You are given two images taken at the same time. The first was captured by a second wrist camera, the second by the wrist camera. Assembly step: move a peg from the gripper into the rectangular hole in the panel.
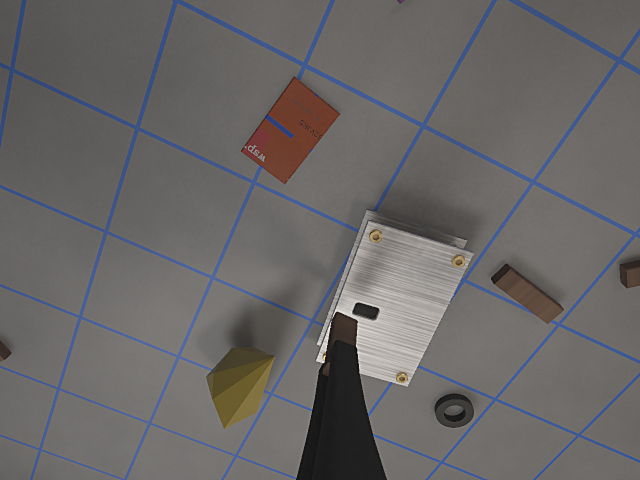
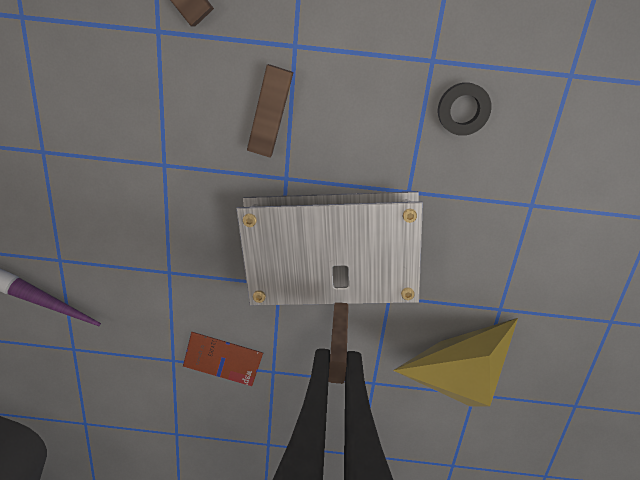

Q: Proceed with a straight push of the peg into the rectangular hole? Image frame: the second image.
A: Not yet. Swing the peg's rear end 4° toward the camera, pivoting on its tip. Turn it 7° counterclockwise, as seen from its rear end. Shift the peg 0.6 mm left and 10.6 mm toward the camera. Then slide it straight in.
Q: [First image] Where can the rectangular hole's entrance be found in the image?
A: (365,311)
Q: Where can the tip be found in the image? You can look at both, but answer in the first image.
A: (344,321)
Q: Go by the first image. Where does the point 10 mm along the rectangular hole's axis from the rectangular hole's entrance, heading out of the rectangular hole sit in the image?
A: (366,323)
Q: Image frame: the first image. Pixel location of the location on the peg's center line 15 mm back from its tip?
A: (342,340)
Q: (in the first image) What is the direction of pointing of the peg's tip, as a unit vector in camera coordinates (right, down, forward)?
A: [0.11, -0.36, 0.93]
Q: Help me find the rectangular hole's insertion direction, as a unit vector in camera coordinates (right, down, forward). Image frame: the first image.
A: [0.05, -0.40, 0.91]
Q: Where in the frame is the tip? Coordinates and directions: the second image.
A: (340,312)
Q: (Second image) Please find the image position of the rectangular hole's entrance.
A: (340,277)
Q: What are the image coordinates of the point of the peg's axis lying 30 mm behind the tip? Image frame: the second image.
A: (337,360)
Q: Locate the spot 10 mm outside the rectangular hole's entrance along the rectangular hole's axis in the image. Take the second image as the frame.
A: (340,288)
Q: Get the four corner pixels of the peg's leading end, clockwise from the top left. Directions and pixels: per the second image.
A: (334,302), (348,303), (346,322), (332,321)
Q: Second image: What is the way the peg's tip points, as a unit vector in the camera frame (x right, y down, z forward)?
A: [0.07, -0.46, 0.88]
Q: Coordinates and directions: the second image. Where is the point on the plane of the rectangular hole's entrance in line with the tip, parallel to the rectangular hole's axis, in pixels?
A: (341,297)
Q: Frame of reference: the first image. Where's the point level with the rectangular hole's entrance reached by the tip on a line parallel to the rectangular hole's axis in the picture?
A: (344,305)
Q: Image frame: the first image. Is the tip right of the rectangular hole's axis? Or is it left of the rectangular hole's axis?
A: left
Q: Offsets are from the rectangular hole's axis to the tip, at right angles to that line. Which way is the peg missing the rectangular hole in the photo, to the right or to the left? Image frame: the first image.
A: It's missing it to the left.
